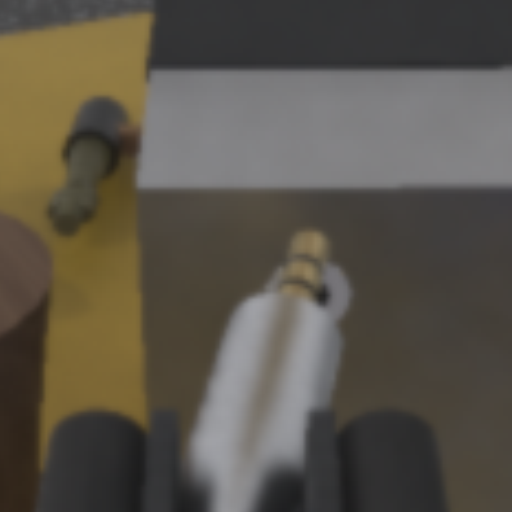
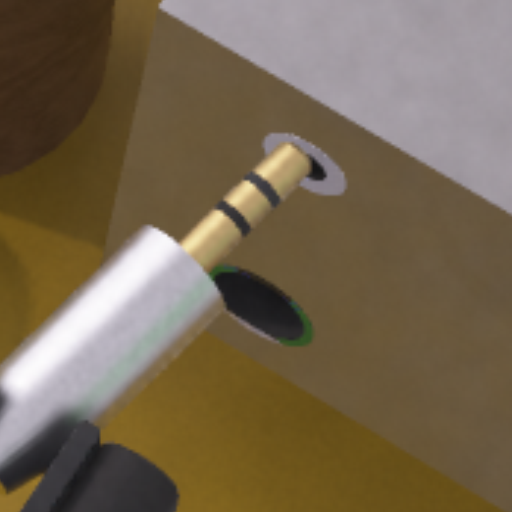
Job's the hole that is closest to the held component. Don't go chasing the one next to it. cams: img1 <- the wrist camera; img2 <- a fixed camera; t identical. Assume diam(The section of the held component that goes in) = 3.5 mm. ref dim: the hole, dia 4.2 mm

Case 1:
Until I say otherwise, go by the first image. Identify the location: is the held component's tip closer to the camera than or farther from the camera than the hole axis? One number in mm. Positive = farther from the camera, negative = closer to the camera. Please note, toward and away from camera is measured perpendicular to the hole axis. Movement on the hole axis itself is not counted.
-7.2
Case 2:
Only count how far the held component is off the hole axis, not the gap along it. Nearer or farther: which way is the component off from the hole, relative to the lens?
Nearer
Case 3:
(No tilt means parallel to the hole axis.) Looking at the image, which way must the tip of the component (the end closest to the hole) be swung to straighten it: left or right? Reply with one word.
left
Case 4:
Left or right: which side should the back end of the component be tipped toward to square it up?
Right
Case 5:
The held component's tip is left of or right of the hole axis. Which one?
right
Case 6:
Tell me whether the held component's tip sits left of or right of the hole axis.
right
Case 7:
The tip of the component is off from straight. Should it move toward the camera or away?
away
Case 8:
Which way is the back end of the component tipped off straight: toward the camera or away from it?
The back end is tipped away from the camera.
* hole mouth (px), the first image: [308, 295]
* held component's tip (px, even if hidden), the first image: [311, 243]
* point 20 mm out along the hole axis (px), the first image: [321, 417]
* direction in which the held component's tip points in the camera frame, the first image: [0.20, -0.58, 0.79]
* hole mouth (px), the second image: [304, 164]
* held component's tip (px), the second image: [299, 152]
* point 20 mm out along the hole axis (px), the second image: [184, 346]
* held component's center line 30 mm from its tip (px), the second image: [46, 402]
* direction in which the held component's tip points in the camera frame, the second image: [0.71, -0.67, 0.21]
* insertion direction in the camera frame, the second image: [0.54, -0.75, 0.38]
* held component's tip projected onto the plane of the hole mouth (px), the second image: [316, 127]
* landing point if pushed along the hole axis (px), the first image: [309, 228]
